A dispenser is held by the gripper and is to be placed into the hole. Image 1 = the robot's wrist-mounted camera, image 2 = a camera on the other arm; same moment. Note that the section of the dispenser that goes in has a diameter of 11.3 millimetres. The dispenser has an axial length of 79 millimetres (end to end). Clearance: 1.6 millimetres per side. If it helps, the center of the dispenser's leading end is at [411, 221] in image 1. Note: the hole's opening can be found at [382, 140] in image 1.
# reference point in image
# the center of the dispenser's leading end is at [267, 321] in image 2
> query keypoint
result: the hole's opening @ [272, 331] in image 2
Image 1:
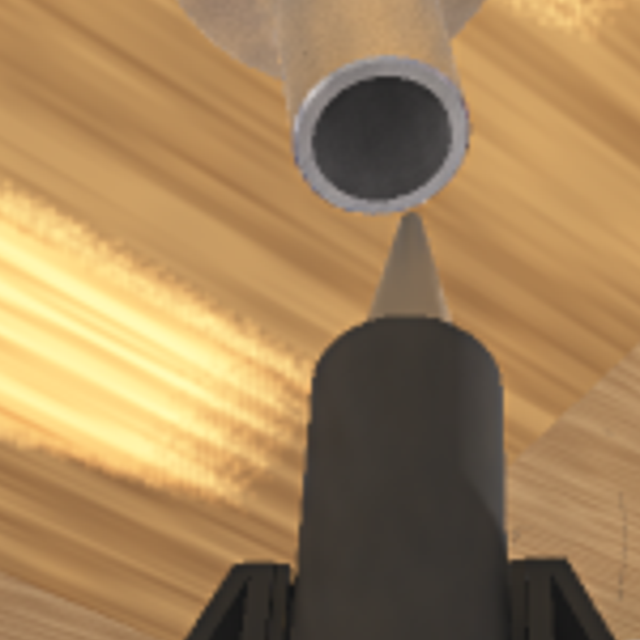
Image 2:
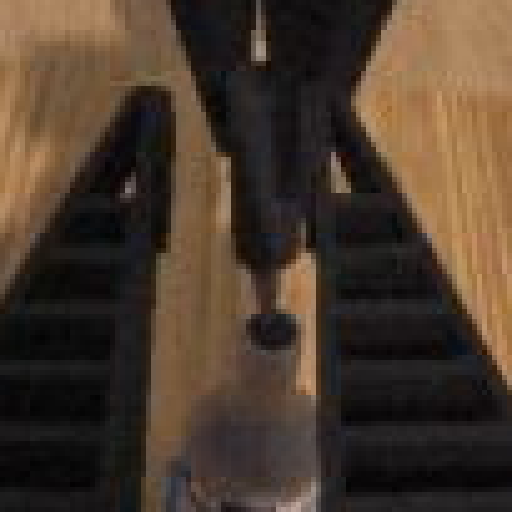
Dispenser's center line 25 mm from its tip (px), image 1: [406, 380]
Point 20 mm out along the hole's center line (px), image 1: [404, 252]
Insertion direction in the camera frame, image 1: [-0.09, -0.74, 0.67]
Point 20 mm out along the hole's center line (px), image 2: [278, 284]
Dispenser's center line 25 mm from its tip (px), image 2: [266, 253]
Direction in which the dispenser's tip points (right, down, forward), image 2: [0.06, 0.80, 0.60]
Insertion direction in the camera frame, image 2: [-0.04, 0.73, 0.68]
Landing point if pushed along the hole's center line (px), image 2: [265, 342]
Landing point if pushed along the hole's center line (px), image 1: [400, 172]

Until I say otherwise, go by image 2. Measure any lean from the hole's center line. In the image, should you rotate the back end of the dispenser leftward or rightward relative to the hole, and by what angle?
Rightward, 6°

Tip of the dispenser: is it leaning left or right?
Right.

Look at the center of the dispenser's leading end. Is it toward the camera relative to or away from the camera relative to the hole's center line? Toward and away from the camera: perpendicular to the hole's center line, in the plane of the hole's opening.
Toward

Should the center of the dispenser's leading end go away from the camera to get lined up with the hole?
Yes

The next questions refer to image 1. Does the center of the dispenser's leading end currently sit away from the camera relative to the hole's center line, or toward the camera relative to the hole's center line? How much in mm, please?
Away, 4.3 mm

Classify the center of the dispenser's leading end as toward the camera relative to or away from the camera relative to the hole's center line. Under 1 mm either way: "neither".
Away
